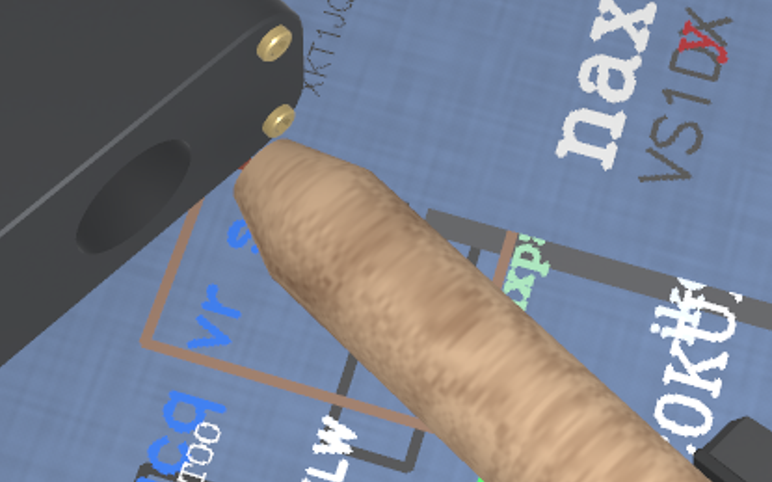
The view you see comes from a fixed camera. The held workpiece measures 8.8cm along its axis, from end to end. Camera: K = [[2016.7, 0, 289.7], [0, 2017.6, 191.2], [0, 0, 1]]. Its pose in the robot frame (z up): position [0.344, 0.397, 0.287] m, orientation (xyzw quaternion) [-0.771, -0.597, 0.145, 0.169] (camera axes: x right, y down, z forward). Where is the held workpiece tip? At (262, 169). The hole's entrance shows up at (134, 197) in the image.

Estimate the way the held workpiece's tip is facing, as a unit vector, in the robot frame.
[-0.87, -0.49, -0.01]

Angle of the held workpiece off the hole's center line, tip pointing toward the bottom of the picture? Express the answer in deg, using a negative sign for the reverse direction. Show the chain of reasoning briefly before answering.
Tip at (262, 169)
50 mm back along its center line: (556, 444)
If it were straight, that would be at (553, 448)
The difference has a component of 4.9 px toward the top of the picture
At about 8.61 px/mm, that's 4.9 / 8.61 = 0.6 mm
Its rear end leans asin(0.6 / 50) = 1° that way, so its tip points toward the bottom of the picture
So: 1

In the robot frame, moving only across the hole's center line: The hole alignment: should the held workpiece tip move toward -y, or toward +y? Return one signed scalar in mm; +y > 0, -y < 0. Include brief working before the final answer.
Move toward the bottom of the picture ≈ 13.4 mm, along [0.46, -0.84, -0.27]
Move further from the camera ≈ -10.6 mm, along [-0.13, 0.24, -0.96]
y: 13.4 × -0.84 + -10.6 × 0.24 = -13.8 mm
So: -13.8

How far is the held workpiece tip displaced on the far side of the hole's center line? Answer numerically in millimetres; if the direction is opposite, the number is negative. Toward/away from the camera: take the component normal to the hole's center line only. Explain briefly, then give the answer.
Tip at (262, 169), hole at (134, 197)
Gap along the axis ≈ 5.2 mm
Pushed straight in, it lands at (233, 141)
Its miss has a component of 32.2 px further from the camera
Scale that way ≈ 3.05 px/mm
Offset = 32.2 / 3.05 = 10.6 mm
So: 10.6

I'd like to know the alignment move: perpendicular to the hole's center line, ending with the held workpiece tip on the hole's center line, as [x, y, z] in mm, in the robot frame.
[7.6, -13.8, 6.6]

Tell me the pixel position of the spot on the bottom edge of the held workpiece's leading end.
(234, 197)

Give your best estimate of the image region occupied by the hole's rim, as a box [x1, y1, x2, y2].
[75, 139, 191, 254]

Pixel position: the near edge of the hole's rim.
(111, 177)

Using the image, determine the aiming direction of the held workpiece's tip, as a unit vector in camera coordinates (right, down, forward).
[-0.69, -0.64, 0.34]
